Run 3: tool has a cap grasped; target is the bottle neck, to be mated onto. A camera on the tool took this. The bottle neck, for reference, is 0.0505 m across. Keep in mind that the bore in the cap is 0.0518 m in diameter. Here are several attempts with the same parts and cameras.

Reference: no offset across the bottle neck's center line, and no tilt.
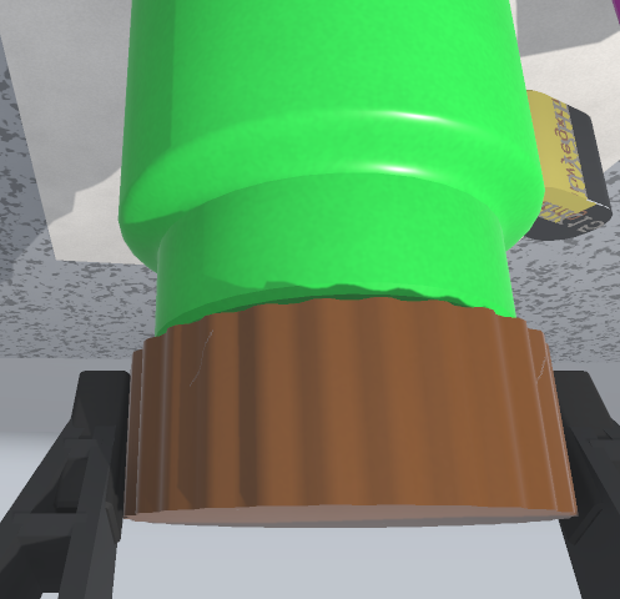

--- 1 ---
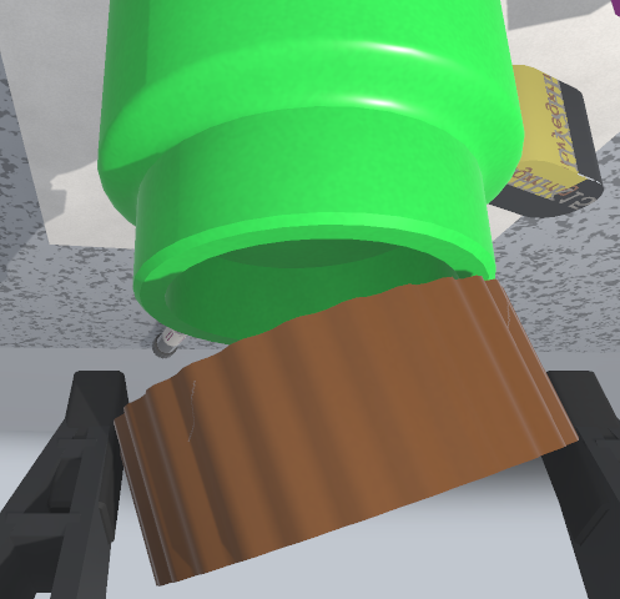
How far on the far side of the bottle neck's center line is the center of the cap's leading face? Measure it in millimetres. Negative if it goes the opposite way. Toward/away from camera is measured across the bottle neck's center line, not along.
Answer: 3
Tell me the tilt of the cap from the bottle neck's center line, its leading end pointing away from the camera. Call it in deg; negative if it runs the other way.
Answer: -3
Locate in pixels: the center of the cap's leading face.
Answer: (306, 369)
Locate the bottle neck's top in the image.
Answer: (309, 301)

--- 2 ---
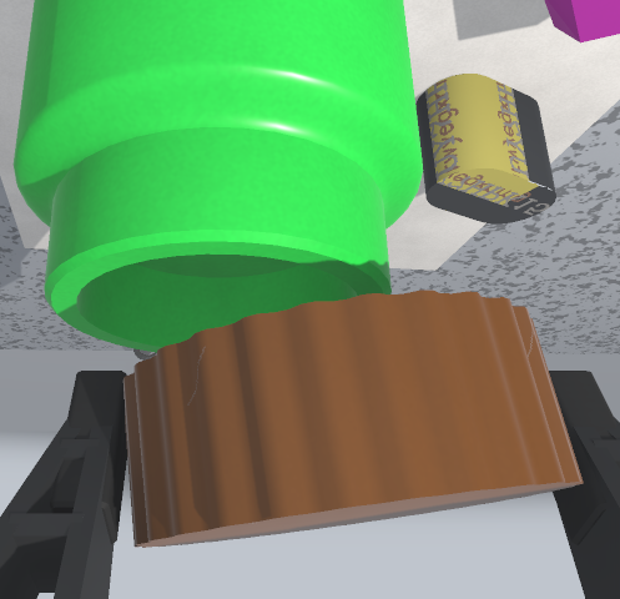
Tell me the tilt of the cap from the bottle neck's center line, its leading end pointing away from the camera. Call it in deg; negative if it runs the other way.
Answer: 0
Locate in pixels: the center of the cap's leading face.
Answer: (321, 368)
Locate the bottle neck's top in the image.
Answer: (217, 312)

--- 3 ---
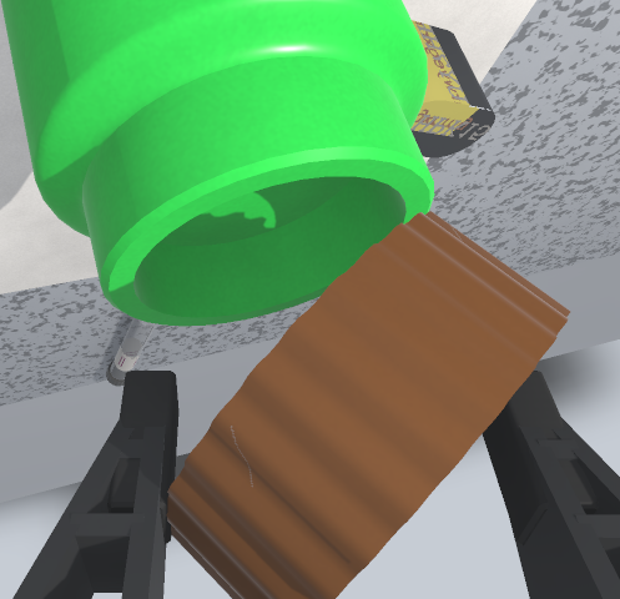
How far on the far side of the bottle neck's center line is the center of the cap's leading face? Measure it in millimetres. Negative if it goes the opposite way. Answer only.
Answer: 3
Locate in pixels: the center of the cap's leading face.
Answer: (303, 373)
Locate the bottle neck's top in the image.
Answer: (270, 258)

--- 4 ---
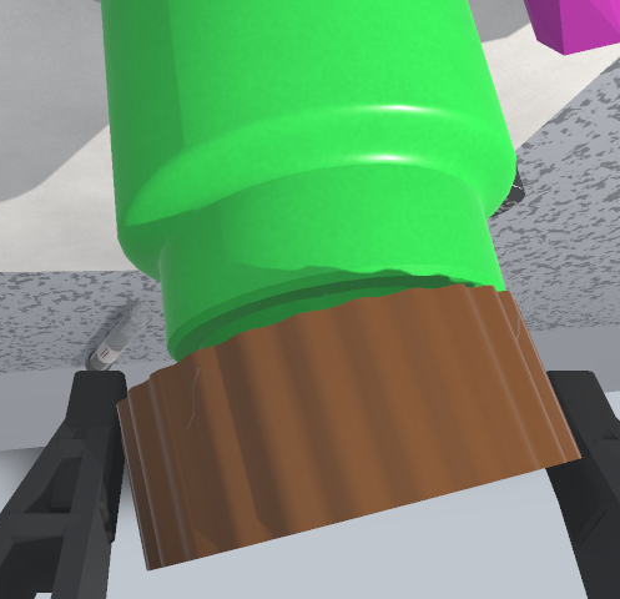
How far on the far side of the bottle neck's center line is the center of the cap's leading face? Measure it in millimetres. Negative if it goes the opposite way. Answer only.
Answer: -5
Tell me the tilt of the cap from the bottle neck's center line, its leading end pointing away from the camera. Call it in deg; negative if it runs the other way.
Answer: -2
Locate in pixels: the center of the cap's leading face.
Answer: (313, 368)
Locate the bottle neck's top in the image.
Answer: (333, 338)

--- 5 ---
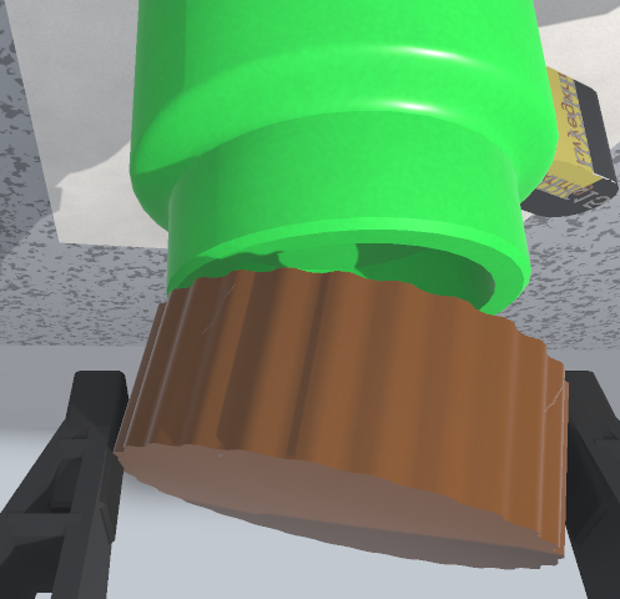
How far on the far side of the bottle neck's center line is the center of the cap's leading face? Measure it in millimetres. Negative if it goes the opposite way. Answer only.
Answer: 3
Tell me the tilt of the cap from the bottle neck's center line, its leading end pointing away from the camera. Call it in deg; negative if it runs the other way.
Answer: 7
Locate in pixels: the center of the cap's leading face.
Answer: (346, 368)
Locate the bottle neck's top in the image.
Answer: (341, 304)

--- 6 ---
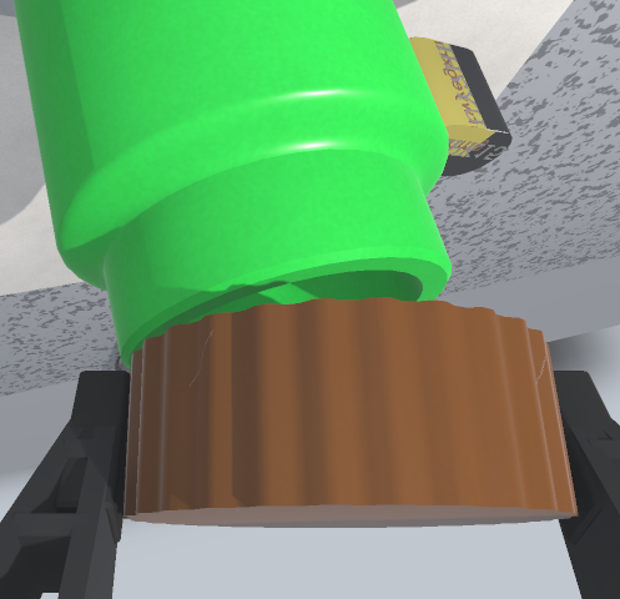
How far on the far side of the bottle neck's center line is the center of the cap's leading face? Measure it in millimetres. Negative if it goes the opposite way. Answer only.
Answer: -2
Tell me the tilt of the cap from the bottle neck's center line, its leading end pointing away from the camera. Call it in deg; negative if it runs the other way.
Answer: 4
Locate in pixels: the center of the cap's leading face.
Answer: (330, 367)
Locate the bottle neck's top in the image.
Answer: (287, 330)

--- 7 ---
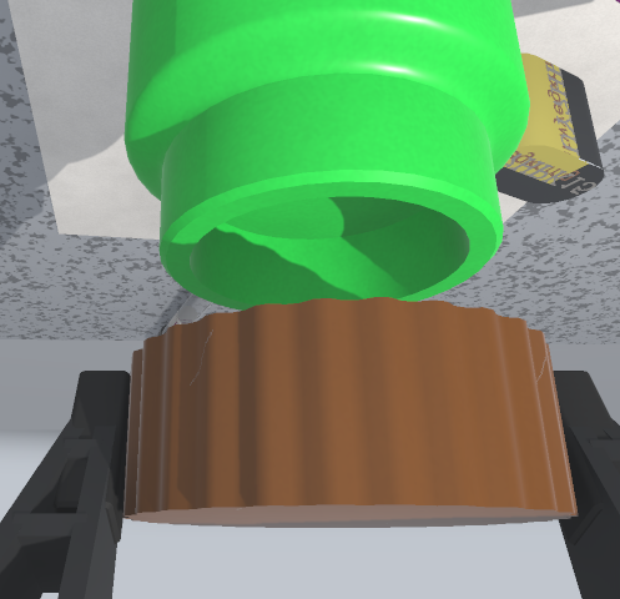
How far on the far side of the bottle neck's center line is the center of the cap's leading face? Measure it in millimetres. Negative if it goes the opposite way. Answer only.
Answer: 0
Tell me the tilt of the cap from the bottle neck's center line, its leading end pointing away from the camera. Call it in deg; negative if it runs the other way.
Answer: 0
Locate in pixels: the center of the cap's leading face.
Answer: (330, 367)
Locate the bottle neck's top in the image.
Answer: (325, 264)
